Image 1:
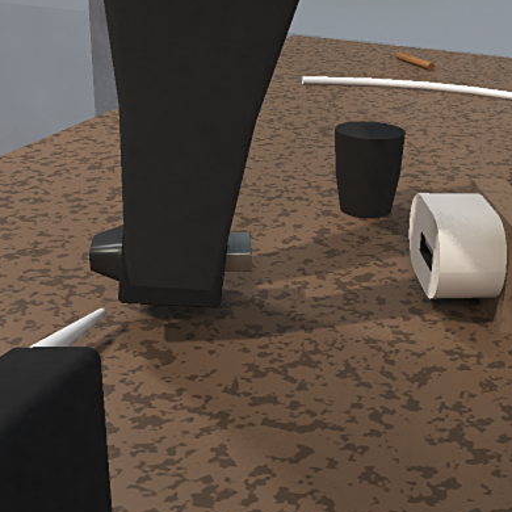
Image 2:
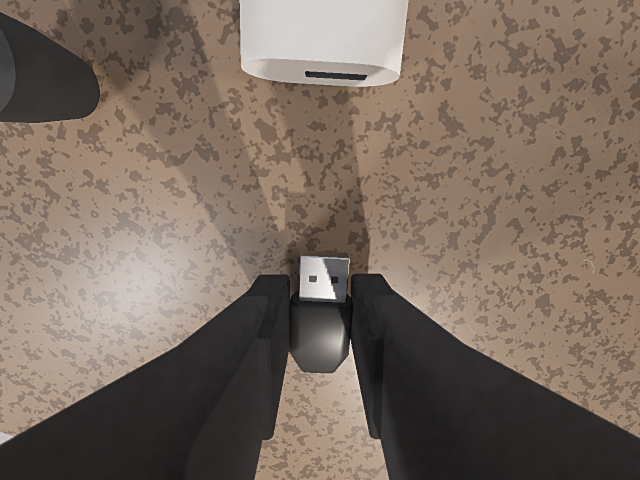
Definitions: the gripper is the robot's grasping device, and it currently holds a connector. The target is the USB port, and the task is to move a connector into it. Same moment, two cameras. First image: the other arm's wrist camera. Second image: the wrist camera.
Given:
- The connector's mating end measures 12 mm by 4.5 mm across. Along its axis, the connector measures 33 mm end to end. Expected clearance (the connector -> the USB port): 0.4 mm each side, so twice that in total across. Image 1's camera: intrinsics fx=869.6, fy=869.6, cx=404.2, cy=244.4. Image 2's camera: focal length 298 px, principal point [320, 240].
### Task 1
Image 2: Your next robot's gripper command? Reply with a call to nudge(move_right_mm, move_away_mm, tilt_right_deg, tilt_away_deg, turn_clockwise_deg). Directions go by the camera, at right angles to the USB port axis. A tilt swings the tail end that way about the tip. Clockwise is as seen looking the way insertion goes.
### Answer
nudge(-0.1, 0.3, 0, 0, 0)
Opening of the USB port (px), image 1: [426, 251]
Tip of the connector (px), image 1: [251, 251]
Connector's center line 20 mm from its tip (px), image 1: [156, 252]
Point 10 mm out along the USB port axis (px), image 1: [383, 251]
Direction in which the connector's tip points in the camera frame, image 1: [0.98, 0.00, 0.21]
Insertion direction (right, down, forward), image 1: [0.98, -0.01, 0.21]
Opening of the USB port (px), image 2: [335, 76]
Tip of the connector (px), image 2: [324, 254]
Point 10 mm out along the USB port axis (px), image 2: [332, 127]
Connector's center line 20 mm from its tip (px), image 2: [320, 325]
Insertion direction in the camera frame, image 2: [0.05, -0.96, -0.29]
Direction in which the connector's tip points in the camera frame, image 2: [0.05, -0.96, -0.29]
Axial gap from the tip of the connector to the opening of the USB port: 39.3 mm
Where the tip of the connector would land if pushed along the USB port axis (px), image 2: [336, 75]
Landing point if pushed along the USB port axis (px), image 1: [426, 250]
